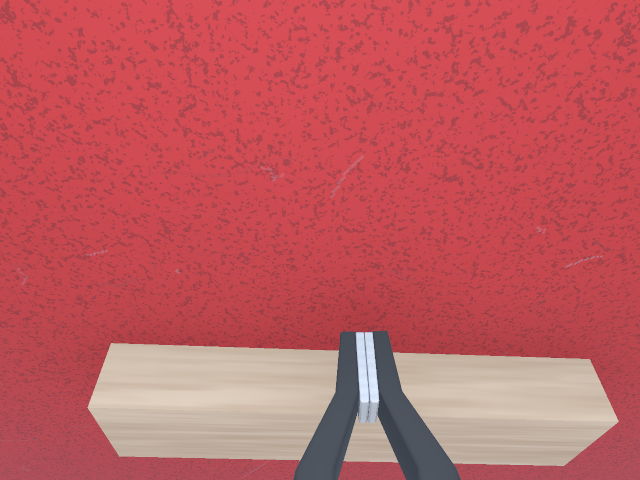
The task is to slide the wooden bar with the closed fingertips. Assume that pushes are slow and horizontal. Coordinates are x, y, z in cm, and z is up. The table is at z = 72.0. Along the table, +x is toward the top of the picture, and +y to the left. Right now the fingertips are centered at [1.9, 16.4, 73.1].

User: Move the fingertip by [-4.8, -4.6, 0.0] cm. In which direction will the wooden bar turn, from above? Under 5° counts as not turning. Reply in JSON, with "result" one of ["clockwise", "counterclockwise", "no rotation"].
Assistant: {"result": "clockwise"}

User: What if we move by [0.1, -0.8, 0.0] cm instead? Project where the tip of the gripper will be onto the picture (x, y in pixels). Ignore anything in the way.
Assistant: [388, 341]

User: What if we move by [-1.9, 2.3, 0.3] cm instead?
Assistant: [289, 382]
